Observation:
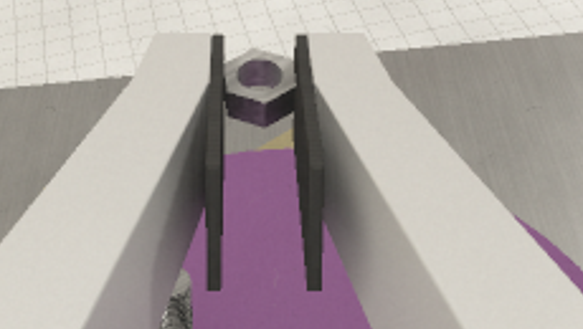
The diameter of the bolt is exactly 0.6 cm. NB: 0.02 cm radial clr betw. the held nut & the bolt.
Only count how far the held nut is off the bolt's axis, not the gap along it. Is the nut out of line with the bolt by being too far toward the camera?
No
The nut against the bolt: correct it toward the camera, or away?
toward the camera
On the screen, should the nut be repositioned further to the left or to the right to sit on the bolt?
It should be repositioned further to the left.
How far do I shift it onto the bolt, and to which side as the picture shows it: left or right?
13 mm to the left
